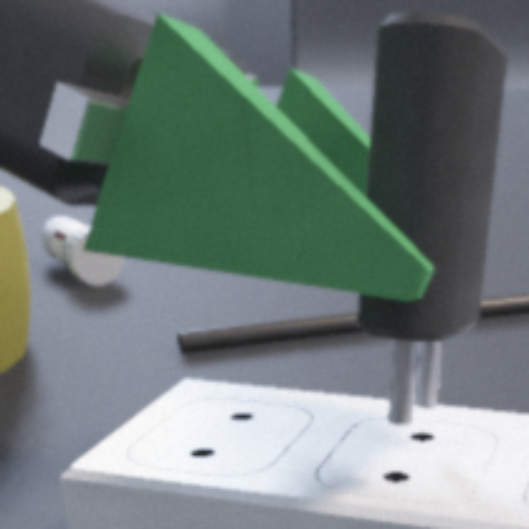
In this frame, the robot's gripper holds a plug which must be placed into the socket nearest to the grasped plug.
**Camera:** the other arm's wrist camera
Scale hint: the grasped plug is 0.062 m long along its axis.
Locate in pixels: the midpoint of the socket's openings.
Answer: [410, 456]
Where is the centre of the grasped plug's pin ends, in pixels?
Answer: [412, 415]
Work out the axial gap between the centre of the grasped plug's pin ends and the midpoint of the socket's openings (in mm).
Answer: 8.7
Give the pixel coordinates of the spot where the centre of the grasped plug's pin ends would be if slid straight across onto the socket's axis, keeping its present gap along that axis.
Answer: [410, 412]
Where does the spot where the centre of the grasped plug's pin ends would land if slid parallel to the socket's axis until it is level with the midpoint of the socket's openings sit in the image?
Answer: [411, 460]
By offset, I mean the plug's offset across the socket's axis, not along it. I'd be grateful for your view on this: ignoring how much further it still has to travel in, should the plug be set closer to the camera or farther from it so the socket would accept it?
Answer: farther
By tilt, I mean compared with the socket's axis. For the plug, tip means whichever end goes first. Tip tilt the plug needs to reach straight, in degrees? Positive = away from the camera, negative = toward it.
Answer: +11°
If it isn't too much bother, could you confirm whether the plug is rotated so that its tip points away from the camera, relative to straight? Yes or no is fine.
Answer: No
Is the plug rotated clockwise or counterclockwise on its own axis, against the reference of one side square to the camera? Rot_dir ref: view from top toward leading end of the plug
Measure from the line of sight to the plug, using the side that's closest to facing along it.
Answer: Clockwise
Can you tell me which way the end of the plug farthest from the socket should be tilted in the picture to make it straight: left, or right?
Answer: Left
